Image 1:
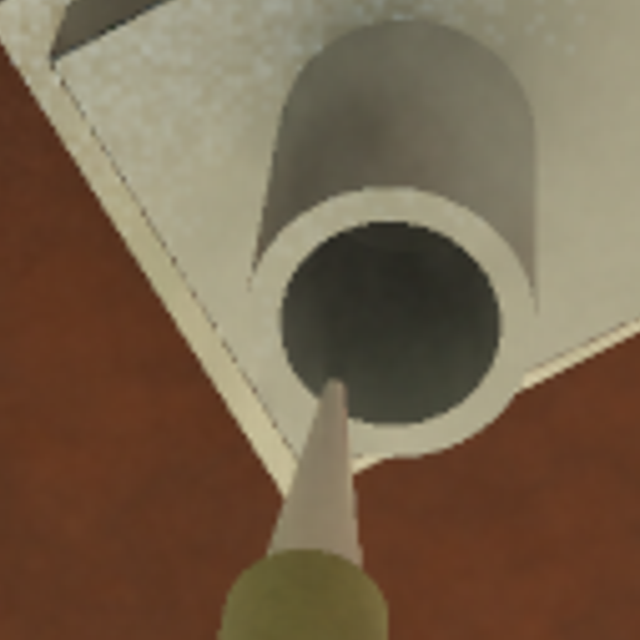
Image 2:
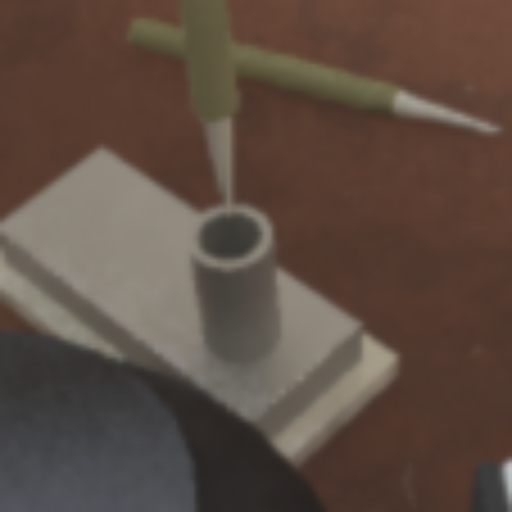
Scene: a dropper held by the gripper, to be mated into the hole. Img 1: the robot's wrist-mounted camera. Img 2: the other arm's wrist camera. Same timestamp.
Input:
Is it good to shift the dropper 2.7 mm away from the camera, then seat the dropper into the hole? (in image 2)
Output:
Yes. It's already straight, so go ahead.
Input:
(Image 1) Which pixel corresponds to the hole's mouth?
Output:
(390, 324)
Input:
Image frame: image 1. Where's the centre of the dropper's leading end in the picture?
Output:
(334, 389)
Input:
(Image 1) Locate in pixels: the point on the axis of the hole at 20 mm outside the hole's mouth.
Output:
(376, 472)
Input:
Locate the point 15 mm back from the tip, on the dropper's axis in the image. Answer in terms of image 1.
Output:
(320, 506)
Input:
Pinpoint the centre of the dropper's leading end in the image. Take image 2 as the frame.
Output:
(229, 213)
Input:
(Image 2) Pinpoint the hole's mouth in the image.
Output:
(229, 236)
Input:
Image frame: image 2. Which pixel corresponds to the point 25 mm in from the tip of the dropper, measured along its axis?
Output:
(217, 118)
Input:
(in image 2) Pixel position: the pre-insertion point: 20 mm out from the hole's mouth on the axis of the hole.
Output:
(220, 164)
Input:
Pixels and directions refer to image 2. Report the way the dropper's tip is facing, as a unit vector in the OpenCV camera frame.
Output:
[0.09, 0.69, 0.71]
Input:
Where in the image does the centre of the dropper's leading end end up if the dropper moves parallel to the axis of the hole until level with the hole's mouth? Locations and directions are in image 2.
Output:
(233, 246)
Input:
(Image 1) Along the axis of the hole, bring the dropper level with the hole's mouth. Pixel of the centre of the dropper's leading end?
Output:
(342, 324)
